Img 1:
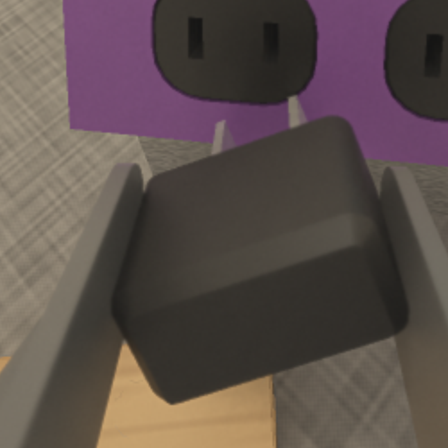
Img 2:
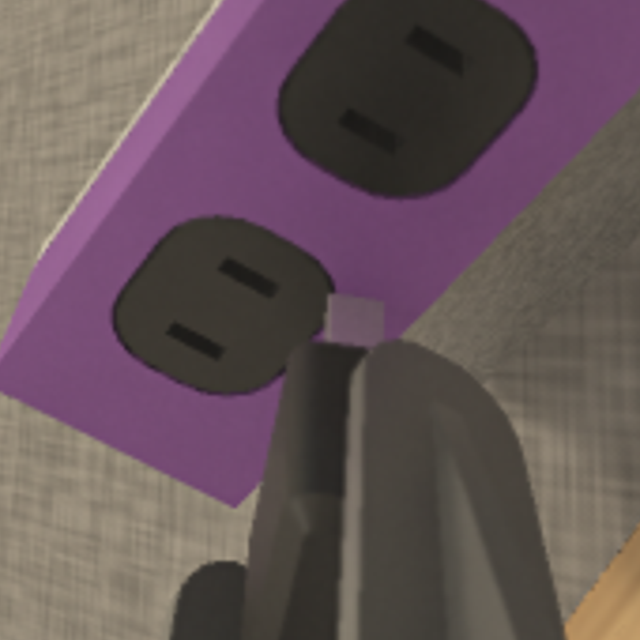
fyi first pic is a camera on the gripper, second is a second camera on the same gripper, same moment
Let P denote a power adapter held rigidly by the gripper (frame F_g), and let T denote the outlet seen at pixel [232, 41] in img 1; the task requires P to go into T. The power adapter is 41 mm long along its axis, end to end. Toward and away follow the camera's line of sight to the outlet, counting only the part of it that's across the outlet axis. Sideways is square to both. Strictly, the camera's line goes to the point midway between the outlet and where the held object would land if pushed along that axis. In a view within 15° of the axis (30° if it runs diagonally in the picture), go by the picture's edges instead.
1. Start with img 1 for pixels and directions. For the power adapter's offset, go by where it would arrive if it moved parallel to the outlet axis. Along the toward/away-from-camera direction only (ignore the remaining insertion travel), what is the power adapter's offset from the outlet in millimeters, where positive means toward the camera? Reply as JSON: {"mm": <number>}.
{"mm": -10.8}

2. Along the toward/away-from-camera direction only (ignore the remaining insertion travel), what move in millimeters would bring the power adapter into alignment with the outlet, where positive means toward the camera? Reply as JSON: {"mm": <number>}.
{"mm": 10.8}

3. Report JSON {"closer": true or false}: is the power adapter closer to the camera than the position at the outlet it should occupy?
{"closer": false}

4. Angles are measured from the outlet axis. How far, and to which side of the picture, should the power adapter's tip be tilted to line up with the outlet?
9° to the right

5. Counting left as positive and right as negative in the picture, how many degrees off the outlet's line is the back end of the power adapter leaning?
-9°

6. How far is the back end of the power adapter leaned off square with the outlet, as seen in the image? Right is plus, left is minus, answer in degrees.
9°

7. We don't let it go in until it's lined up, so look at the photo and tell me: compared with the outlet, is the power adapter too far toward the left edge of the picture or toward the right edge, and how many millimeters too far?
Toward the right edge, 10.1 mm

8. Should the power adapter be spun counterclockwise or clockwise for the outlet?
Clockwise

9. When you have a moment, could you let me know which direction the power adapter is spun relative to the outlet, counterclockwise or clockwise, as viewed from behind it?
Counterclockwise

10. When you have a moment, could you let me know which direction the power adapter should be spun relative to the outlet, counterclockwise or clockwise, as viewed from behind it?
Clockwise

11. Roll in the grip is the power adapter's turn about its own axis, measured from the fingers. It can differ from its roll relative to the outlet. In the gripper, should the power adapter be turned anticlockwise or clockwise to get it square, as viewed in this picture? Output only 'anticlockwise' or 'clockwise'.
clockwise

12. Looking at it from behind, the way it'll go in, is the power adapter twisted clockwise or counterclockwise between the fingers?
counterclockwise
